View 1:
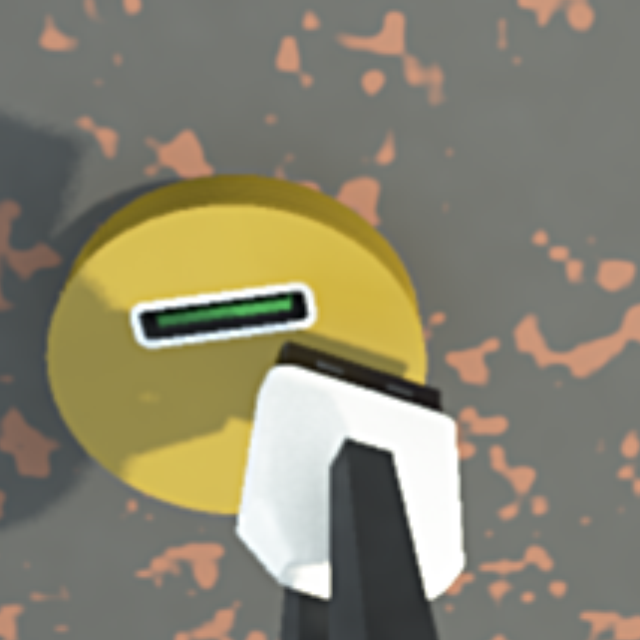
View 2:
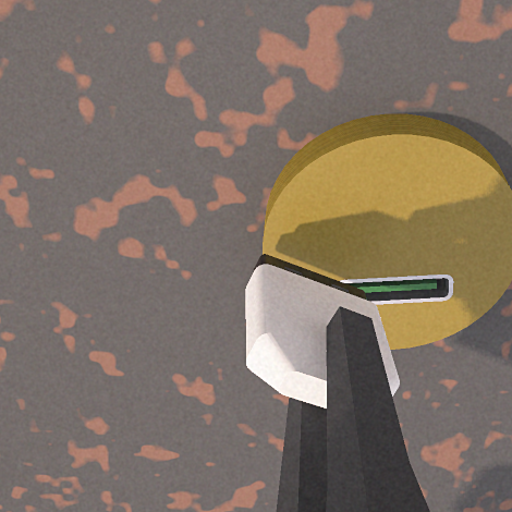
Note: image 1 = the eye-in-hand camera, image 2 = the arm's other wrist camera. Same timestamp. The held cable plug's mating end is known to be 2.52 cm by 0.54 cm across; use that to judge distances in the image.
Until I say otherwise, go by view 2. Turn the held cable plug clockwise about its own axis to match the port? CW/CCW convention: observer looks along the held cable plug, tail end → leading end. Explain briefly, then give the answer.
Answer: Across its leading end, its midline runs from [256, 262] to [361, 300]
Matched to the port, that would run from [251, 288] to [367, 275]
So it's rolled about 30° clockwise
Answer: no

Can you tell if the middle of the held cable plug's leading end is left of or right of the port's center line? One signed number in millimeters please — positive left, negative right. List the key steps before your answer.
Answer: Leading end at [310, 281], port at [394, 290]
Gap along the axis ≈ 7.0 mm
Pushed straight in, it lands at [310, 262]
Its miss has a component of 81.3 px left
Scale that way ≈ 4.36 px/mm
Offset = 81.3 / 4.36 = 18.6 mm
Answer: 18.6

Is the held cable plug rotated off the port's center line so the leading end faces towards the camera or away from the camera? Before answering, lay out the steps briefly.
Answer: If it were straight, the held cable plug would be seen about 38° from end-on
It's seen about 32° from end-on
Its tail end leans 38 - 32 = 6° towards the camera, so its leading end points away from the camera
Answer: away

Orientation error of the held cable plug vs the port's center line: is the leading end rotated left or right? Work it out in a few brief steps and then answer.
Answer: Leading end at [310, 281]
30 mm back along its center line: [324, 370]
If it were straight, that would be at [310, 384]
The difference has a component of 15.6 px right
At about 5.56 px/mm, that's 15.6 / 5.56 = 2.8 mm
Its tail end leans asin(2.8 / 30) = 5° that way, so its leading end points left
Answer: left

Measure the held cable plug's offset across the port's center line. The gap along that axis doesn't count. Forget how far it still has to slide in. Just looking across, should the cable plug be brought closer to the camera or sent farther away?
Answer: farther away

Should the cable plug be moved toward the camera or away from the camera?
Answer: away from the camera
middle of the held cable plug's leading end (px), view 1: [358, 376]
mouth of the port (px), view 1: [223, 315]
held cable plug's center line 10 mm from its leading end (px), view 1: [356, 425]
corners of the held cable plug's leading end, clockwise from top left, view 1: [285, 337], [443, 389], [428, 413], [272, 363]
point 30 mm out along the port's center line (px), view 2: [410, 386]
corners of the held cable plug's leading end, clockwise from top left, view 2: [262, 251], [366, 290], [355, 310], [251, 272]
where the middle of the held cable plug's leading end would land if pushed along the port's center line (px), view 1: [356, 349]
